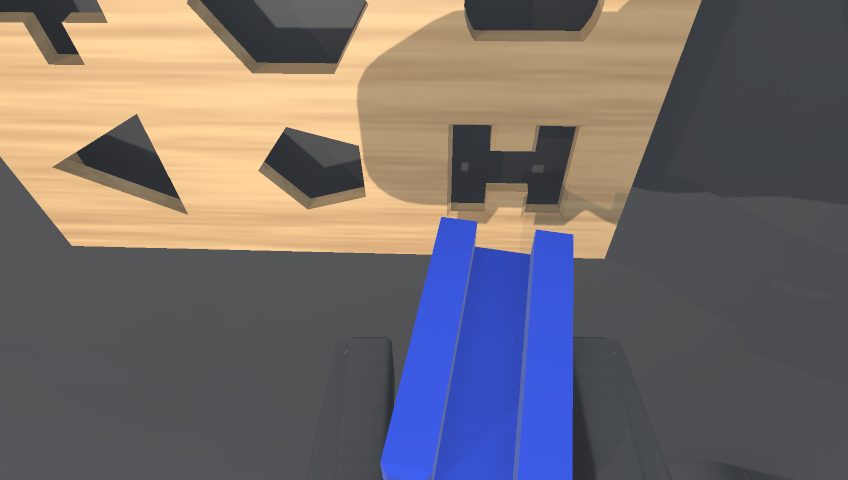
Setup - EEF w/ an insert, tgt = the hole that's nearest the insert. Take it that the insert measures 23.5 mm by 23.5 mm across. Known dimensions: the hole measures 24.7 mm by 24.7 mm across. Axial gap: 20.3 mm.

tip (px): (500, 264)
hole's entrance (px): (510, 175)
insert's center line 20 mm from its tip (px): (489, 351)
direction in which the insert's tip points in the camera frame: [0.19, -0.71, 0.68]
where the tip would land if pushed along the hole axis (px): (496, 190)
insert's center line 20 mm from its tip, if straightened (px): (505, 357)
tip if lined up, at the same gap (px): (516, 249)
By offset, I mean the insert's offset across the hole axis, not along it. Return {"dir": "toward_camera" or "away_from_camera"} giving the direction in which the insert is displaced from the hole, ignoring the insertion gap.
{"dir": "away_from_camera"}
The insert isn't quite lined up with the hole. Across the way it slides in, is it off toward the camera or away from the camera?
away
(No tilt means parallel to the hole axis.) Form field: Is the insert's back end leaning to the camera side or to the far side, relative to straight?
The back end leans 5° to the camera side.
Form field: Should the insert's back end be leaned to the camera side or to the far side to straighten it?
The back end should be leaned 5° to the far side.
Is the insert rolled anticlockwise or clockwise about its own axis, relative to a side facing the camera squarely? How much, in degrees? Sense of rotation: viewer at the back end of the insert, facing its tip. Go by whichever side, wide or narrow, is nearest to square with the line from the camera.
1° clockwise
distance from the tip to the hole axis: 5.4 mm
